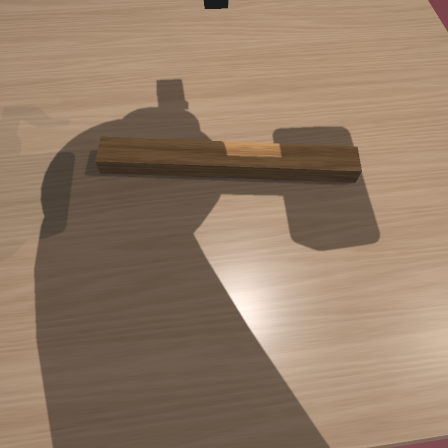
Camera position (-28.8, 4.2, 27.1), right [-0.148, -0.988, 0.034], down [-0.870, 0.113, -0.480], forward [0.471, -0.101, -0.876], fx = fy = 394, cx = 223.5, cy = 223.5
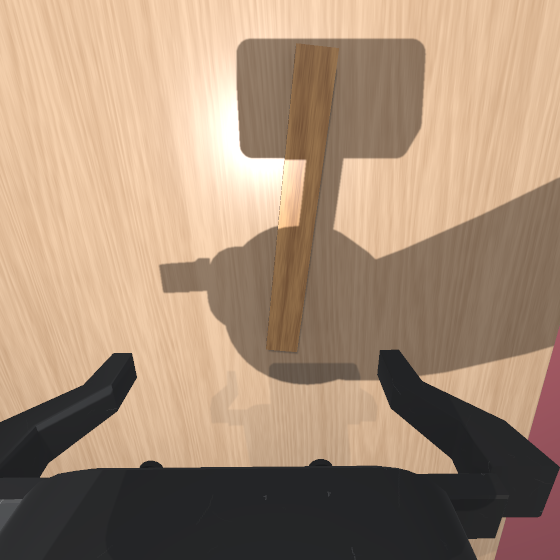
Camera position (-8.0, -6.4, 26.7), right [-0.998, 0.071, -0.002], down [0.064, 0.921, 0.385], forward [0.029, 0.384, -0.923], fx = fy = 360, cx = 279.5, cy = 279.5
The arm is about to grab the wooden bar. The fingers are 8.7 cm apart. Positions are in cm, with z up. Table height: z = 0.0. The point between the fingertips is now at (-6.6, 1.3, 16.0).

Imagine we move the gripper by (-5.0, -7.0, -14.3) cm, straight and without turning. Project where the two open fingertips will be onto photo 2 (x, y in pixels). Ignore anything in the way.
(269, 137) and (404, 134)

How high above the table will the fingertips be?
1.6 cm

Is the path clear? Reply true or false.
true
